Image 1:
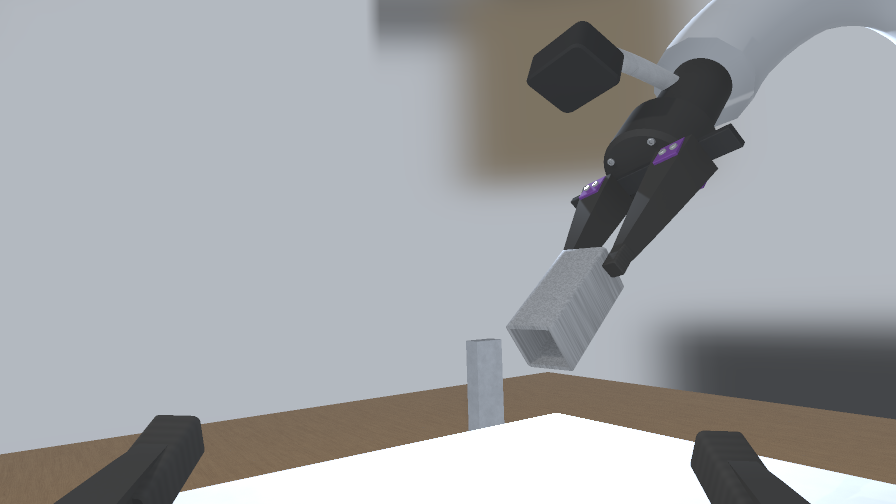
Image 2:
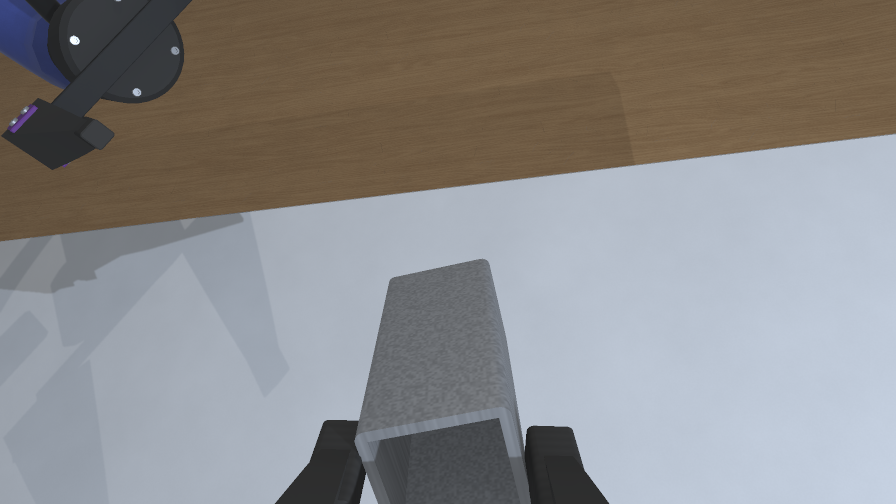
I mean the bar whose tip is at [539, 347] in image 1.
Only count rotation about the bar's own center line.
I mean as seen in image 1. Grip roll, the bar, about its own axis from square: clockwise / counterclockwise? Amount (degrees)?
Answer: Clockwise, 15°
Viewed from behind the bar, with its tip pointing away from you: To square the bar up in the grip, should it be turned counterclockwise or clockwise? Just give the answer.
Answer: Clockwise
